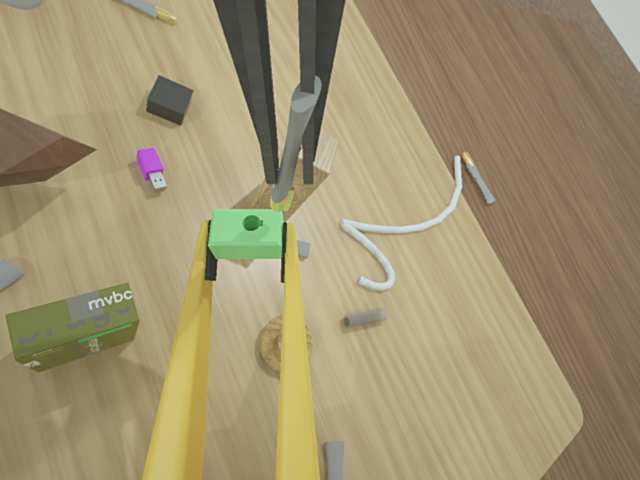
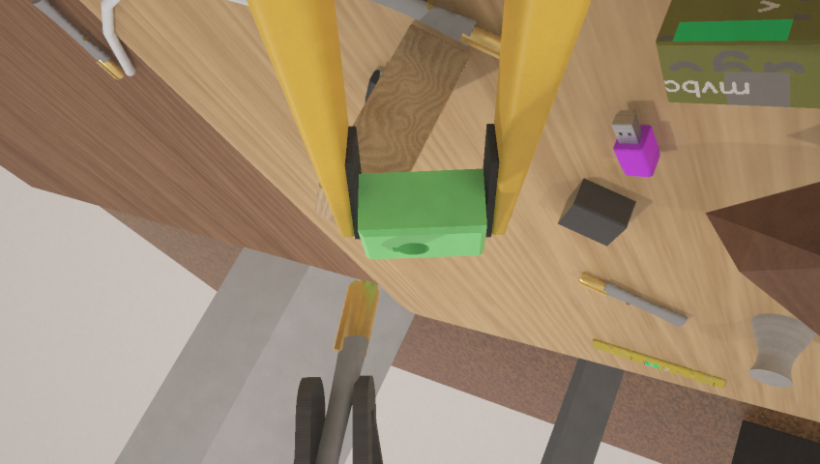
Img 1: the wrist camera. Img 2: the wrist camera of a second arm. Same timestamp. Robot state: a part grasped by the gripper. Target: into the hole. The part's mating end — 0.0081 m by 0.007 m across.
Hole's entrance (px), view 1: [251, 222]
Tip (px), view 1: [277, 206]
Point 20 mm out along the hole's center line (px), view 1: [243, 198]
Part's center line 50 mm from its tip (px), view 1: [296, 130]
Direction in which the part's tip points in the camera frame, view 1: [-0.19, 0.38, 0.91]
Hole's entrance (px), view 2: [413, 249]
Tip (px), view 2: [367, 284]
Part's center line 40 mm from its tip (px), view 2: [330, 447]
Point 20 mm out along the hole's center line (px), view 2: [415, 327]
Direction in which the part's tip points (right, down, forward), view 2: [0.18, -0.89, 0.42]
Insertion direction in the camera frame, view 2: [-0.02, -0.92, 0.39]
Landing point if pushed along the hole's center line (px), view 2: [367, 256]
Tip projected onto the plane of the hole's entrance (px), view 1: [279, 214]
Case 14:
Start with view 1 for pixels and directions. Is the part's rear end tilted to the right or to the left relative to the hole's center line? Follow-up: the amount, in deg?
Right, 10°
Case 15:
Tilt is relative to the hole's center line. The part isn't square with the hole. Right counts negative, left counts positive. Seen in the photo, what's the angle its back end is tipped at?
-10°
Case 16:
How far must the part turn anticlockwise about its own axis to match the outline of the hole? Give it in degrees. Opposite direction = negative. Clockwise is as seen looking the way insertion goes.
23
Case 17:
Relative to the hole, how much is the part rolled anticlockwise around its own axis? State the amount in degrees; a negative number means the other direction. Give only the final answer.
-23
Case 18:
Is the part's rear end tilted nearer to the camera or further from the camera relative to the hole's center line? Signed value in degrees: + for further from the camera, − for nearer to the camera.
-6
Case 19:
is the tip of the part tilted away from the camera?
yes
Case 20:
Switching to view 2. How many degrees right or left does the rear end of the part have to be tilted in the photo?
12° right.
